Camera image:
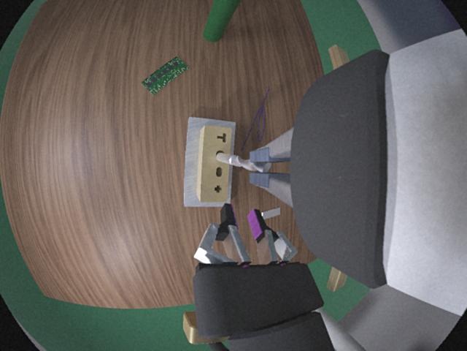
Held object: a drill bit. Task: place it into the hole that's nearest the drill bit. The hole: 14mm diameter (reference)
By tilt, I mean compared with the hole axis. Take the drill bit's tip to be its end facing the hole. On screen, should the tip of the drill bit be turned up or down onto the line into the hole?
down
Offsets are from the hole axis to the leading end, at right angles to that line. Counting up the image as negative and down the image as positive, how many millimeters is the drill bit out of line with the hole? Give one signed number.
+3.3 mm
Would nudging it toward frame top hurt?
No
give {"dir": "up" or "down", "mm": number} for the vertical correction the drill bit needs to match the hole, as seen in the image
{"dir": "up", "mm": 3.3}
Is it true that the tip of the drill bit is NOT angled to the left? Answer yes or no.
no
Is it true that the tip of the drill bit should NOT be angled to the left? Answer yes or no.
yes
